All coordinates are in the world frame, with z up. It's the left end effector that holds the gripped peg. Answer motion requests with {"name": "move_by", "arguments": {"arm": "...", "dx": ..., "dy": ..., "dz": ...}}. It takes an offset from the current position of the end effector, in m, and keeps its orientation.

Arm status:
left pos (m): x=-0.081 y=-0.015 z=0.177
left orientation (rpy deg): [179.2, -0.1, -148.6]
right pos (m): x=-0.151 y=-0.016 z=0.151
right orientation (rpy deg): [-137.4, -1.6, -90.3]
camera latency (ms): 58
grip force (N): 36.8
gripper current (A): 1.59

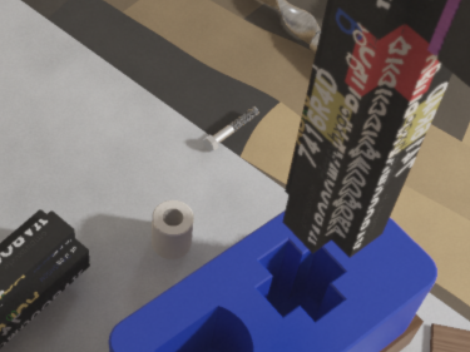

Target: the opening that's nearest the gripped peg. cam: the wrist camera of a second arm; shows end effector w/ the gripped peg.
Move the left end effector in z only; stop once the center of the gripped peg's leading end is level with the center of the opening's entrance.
{"name": "move_by", "arguments": {"arm": "left", "dx": 0.000, "dy": 0.000, "dz": -0.043}}
